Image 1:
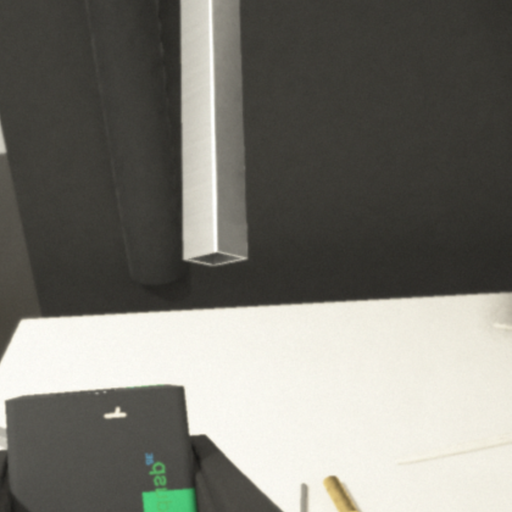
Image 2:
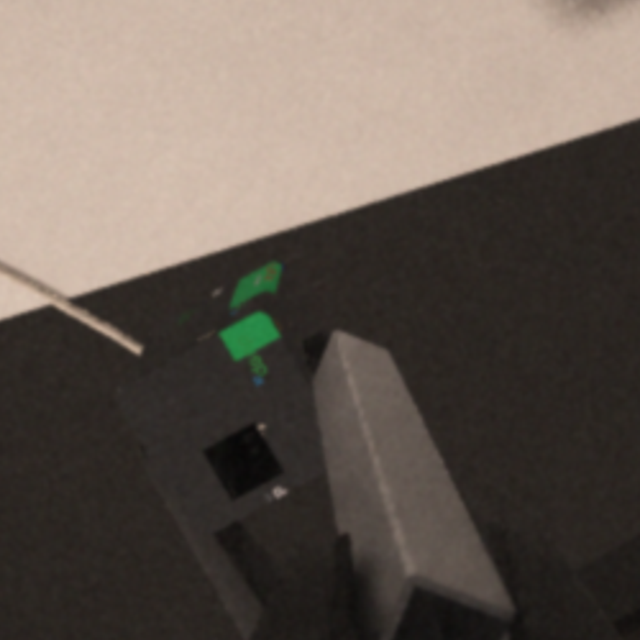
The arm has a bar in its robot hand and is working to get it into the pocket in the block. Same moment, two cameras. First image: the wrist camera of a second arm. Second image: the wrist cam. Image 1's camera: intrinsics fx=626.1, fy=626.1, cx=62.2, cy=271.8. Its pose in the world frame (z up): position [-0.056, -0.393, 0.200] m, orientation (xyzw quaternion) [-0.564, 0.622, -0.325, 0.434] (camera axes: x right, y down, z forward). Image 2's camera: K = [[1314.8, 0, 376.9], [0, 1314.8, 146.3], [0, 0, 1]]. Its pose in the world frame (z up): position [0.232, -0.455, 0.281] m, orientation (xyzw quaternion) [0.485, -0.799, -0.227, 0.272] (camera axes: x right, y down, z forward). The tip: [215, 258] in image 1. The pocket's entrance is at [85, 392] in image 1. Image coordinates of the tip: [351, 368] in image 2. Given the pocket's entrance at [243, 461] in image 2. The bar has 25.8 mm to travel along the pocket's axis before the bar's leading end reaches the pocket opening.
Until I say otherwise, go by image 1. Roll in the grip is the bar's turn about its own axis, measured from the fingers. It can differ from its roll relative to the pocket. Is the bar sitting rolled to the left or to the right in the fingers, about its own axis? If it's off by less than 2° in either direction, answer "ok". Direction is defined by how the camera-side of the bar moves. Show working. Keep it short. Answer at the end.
Across its tip, its midline runs from [197, 262] to [233, 254]
Square in the fingers, that would run from [192, 260] to [238, 256]
So it's rolled about 27° to the left
So: Left
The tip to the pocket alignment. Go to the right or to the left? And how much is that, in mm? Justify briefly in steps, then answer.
Tip at [215, 258], pocket at [85, 392]
Gap along the axis ≈ 25.8 mm
Pushed straight in, it lands at [229, 379]
Its miss has a component of 144.8 px to the right
Scale that way ≈ 5.04 px/mm
Offset = 144.8 / 5.04 = 28.7 mm
So: Left, 28.7 mm
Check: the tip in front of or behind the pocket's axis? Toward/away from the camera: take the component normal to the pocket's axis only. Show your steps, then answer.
Image 1: tip at [215, 258], pocket at [85, 392]
Image 2: tip at [351, 368], pocket at [243, 461]
Let g be the gap along the axis, d the offset away from image 1's camera, and s the offset to the right in image 1
s ≈ 28.7 mm
In image 1 it looks 26.1 mm out along the axis: 1.0 g + 0.02 d = 26.1
In image 2 it looks -18.3 mm out along the axis: 0.36 g - 0.74 d - 0.56 s = -18.3
Solving: g = 25.8 mm, d = 15.6 mm
So: Behind
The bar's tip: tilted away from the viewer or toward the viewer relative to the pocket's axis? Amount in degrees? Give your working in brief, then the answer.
Tip at [215, 258]
50 mm back along its center line: [210, 48]
If it were straight, that would be at [189, 45]
The difference has a component of 5.8 px away from the viewer
At about 2.2 px/mm, that's 5.8 / 2.2 = 2.6 mm
Its rear end leans asin(2.6 / 50) = 3° that way, so its tip points toward the viewer
So: Toward, 3°
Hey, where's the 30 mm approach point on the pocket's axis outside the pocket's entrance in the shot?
[72, 239]
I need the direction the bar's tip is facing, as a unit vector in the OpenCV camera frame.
[-0.03, 0.98, -0.20]
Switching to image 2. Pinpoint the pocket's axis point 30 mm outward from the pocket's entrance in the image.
[227, 528]
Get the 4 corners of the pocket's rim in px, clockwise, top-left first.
[201, 450], [254, 421], [285, 472], [232, 501]
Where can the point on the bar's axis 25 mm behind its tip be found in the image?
[362, 403]
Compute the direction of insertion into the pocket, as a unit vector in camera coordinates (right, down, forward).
[-0.01, -0.13, 0.99]
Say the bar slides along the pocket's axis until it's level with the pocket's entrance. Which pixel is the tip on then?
[351, 327]
